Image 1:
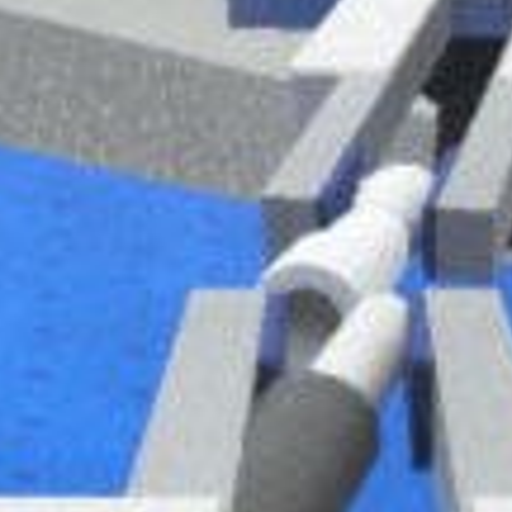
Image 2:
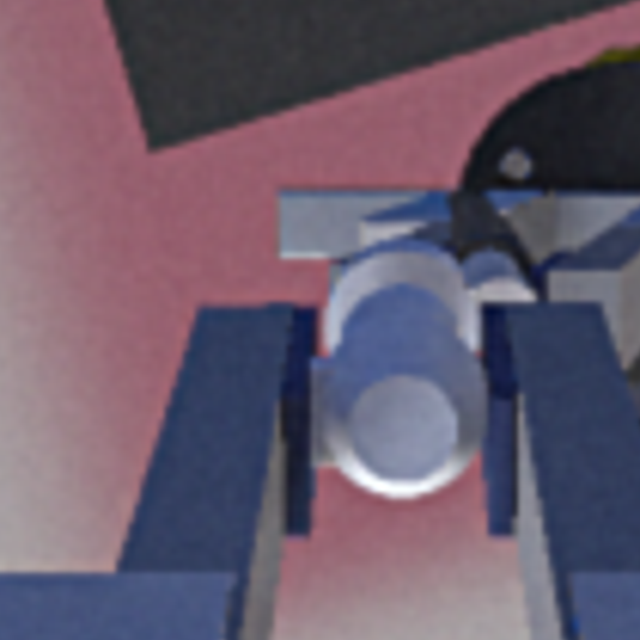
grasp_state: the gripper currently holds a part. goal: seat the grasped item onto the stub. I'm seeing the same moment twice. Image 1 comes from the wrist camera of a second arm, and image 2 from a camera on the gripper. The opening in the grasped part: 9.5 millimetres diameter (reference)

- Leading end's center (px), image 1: (307, 322)
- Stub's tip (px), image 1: (386, 330)
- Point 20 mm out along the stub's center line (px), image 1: (419, 281)
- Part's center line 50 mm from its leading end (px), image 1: (392, 220)
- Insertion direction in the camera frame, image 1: [-0.25, 0.35, -0.90]
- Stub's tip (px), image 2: (501, 319)
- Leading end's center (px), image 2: (401, 310)
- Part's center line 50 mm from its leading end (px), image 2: (402, 392)
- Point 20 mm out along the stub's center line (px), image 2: (512, 346)
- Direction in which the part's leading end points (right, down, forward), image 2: [0.04, -0.17, 0.98]
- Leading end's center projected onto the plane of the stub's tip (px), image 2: (401, 303)
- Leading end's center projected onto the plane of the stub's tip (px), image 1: (295, 336)

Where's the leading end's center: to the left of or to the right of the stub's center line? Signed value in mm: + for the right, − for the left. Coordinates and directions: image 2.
-11.6

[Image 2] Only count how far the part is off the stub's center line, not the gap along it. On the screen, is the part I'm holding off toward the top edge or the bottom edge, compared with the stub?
top

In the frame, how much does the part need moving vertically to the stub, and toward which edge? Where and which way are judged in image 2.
1.7 mm, toward the bottom edge
